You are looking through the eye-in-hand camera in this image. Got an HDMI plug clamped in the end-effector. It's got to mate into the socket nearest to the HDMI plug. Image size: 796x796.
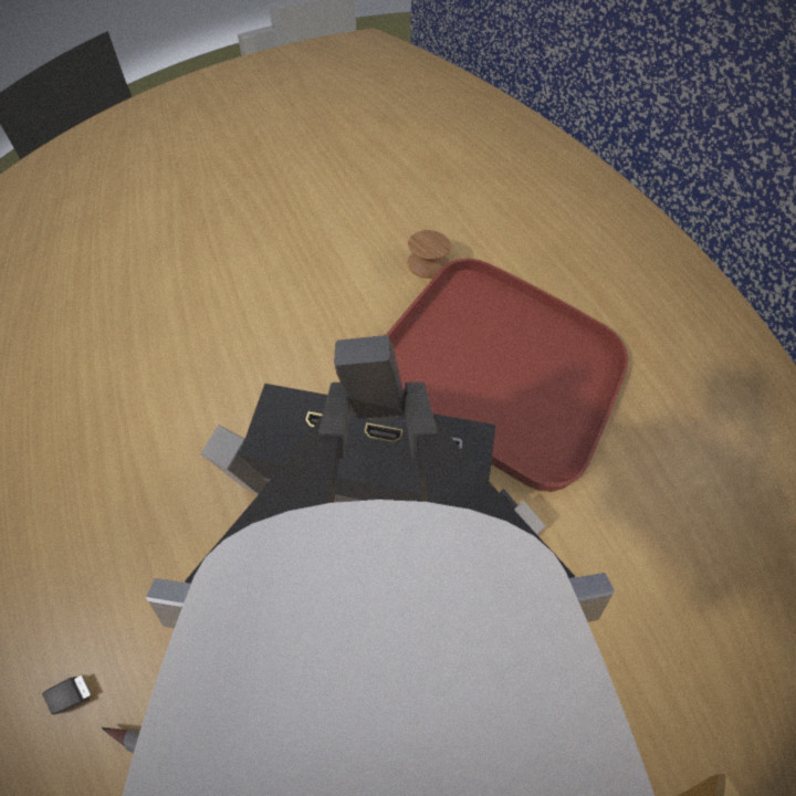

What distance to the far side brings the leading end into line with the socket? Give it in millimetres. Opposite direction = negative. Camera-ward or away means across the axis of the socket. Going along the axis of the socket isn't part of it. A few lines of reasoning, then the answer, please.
Leading end at (384, 415), socket at (383, 432)
Gap along the axis ≈ 10.2 mm
Pushed straight in, it lands at (384, 425)
Its miss has a component of 7.4 px to the far side
Scale that way ≈ 2.18 px/mm
Offset = 7.4 / 2.18 = 3.4 mm
=> -3.4
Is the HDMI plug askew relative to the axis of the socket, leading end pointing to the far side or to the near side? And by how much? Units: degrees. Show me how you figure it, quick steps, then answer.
If it were straight, the HDMI plug would be seen about 24° from end-on
It's seen about 27° from end-on
Its upper end leans 27 - 24 = 3° to the far side, so its leading end points to the near side
=> 3° to the near side
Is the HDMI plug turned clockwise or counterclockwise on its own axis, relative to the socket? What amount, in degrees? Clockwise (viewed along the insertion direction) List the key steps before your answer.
Across its leading end, its midline runs from (367, 416) to (401, 414)
Matched to the socket, that would run from (367, 413) to (401, 417)
So it's rolled about 13° counterclockwise
=> 13° counterclockwise
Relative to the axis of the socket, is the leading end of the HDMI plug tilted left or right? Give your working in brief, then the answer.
Leading end at (384, 415)
30 mm back along its center line: (371, 377)
If it were straight, that would be at (381, 379)
The difference has a component of 10.3 px left
At about 2.94 px/mm, that's 10.3 / 2.94 = 3.5 mm
Its upper end leans asin(3.5 / 30) = 7° that way, so its leading end points right
=> right
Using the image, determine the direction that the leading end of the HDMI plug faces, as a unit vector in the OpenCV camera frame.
[0.12, 0.47, 0.87]
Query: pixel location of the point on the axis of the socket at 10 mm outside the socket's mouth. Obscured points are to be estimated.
(382, 423)
